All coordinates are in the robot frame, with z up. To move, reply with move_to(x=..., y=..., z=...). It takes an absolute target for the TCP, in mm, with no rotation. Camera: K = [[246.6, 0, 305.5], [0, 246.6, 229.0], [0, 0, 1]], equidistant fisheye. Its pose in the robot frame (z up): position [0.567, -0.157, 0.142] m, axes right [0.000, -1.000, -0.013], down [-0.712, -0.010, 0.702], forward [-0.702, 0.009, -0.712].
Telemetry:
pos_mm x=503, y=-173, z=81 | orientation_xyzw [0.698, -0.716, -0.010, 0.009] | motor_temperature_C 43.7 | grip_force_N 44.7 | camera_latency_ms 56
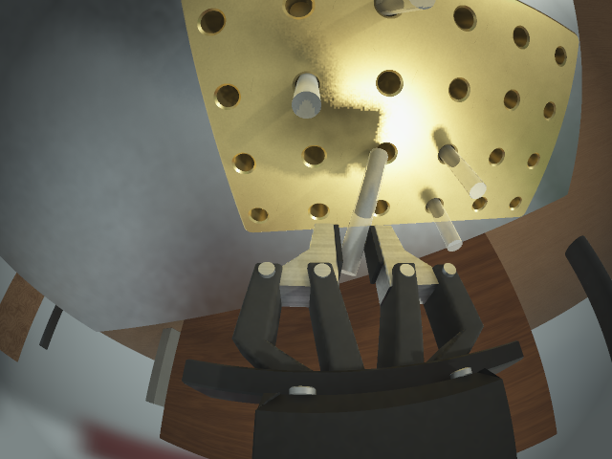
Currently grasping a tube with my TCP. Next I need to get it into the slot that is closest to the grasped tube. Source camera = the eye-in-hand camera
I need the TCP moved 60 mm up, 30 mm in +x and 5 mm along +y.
move_to(x=533, y=-168, z=141)
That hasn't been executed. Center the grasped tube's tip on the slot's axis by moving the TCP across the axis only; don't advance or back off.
move_to(x=502, y=-177, z=81)
